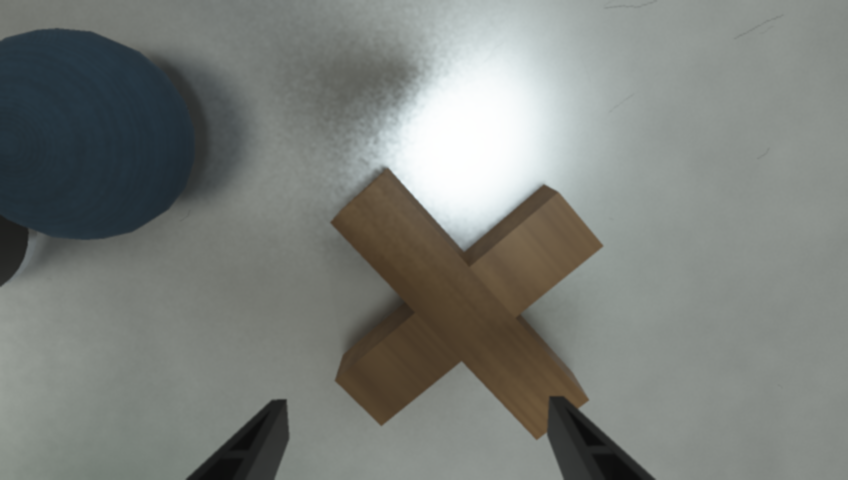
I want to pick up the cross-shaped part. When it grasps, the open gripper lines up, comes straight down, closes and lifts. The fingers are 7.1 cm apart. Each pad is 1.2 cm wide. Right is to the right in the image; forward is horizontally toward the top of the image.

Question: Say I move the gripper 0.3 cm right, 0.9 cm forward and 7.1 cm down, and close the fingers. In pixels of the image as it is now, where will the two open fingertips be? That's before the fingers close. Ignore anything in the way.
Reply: [337, 299] and [514, 298]

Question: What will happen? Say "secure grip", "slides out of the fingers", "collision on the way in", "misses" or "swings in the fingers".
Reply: collision on the way in
